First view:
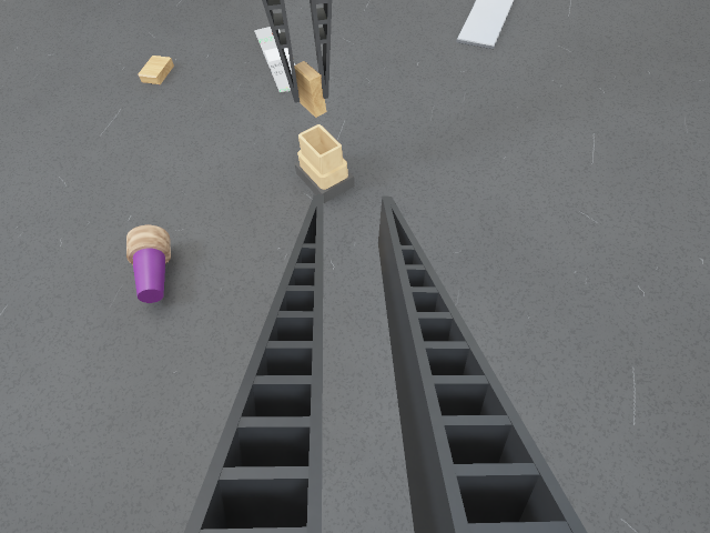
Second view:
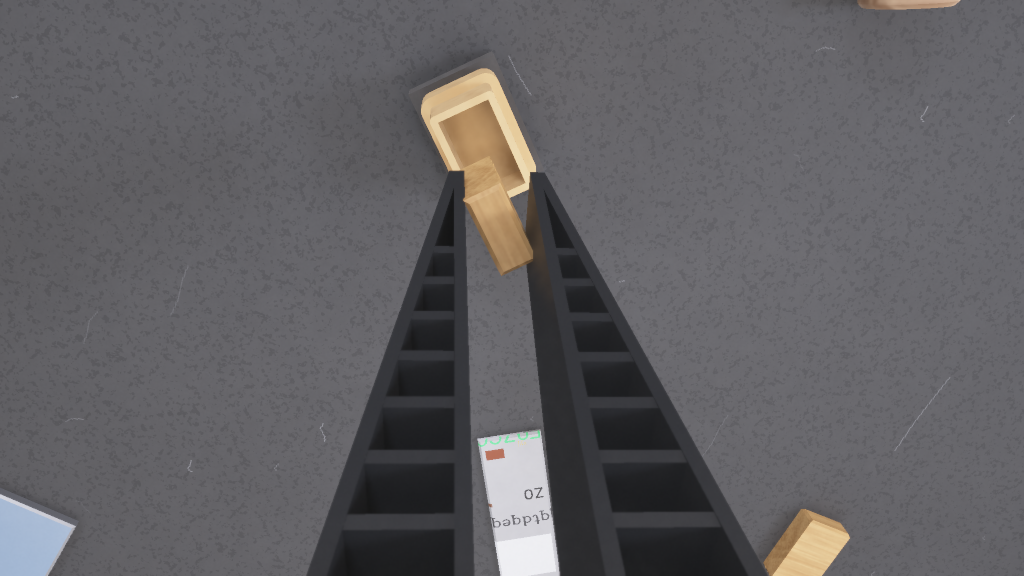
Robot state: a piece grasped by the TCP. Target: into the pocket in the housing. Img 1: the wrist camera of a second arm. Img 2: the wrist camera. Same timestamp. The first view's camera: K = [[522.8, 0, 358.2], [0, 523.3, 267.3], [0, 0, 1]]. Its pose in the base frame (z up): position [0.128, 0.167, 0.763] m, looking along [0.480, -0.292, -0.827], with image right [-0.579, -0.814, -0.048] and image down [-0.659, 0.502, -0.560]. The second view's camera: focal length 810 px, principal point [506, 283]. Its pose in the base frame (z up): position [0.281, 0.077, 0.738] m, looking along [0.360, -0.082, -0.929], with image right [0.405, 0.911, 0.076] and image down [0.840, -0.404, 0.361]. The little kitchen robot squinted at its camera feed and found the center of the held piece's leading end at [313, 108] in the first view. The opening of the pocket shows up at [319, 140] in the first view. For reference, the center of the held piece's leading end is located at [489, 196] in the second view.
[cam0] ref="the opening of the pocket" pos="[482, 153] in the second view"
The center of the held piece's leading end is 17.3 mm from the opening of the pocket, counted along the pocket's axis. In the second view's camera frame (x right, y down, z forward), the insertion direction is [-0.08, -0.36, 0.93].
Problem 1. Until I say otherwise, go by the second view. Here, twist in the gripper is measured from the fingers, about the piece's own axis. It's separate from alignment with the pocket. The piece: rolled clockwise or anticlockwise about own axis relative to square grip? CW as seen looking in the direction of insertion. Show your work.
Across its tip, its midline runs from [477, 202] to [502, 190]
Square in the fingers, that would run from [476, 196] to [503, 196]
So it's rolled about 27° anticlockwise
Answer: anticlockwise
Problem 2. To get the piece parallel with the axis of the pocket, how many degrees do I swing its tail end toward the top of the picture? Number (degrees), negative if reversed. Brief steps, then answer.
Tip at [489, 196]
20 mm back along its center line: [499, 226]
If it were straight, that would be at [496, 228]
The difference has a component of 1.6 px toward the top of the picture
At about 5.82 px/mm, that's 1.6 / 5.82 = 0.3 mm
Its tail end leans asin(0.3 / 20) = 1° that way, so its tip points toward the bottom of the picture
Answer: -1
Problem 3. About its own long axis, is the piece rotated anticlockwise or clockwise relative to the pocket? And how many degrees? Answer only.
1 deg anticlockwise
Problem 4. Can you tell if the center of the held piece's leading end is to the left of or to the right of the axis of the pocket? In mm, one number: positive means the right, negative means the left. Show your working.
Tip at [489, 196], pocket at [482, 153]
Gap along the axis ≈ 17.3 mm
Pushed straight in, it lands at [484, 174]
Its miss has a component of 2.2 px to the right
Scale that way ≈ 4.84 px/mm
Offset = 2.2 / 4.84 = 0.5 mm
Answer: 0.5
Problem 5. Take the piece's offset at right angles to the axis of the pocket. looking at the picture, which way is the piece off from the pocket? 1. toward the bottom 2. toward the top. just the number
1
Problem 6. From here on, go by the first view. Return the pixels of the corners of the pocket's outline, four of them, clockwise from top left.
[301, 135], [318, 126], [338, 145], [320, 155]
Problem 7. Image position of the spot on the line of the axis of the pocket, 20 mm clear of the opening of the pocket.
[315, 109]
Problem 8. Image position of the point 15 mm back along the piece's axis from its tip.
[309, 83]
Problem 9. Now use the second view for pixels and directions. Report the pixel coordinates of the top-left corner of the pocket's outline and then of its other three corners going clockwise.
[437, 122], [488, 99], [525, 183], [477, 205]
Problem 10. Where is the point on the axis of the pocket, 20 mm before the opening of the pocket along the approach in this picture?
[488, 176]
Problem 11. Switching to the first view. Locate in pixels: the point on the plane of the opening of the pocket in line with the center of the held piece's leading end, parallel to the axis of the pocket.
[317, 135]
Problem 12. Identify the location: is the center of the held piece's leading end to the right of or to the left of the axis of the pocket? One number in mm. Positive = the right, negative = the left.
-0.7
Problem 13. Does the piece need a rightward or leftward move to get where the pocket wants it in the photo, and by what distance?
Rightward, 0.7 mm
